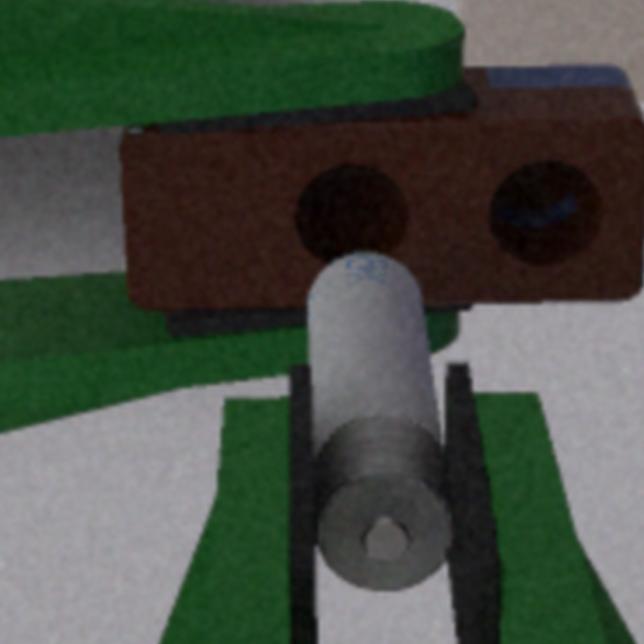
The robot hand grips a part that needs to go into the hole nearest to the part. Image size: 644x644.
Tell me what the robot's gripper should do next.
Tilt the part's tail end 2° to the far side, pivoting on its tip. Move the part 0.7 mm left and 2.6 mm to the near side. Then slide it straight in.
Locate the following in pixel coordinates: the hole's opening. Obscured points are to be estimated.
[351, 217]
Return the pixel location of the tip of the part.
[364, 304]
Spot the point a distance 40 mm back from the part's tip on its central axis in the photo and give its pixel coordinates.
[383, 508]
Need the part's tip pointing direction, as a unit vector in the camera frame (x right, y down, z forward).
[0.00, -0.39, 0.92]
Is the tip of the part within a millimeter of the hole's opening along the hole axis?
No
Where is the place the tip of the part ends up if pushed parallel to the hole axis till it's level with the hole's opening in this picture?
[360, 241]
